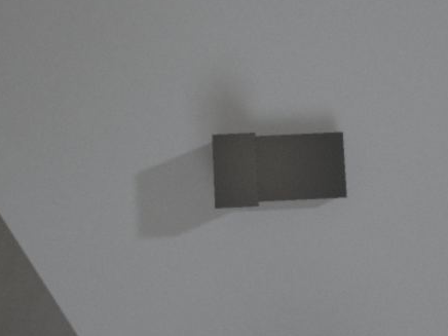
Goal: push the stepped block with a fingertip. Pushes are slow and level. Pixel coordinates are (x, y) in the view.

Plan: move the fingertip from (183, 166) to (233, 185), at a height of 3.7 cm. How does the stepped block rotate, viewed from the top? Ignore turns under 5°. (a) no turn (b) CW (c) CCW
c
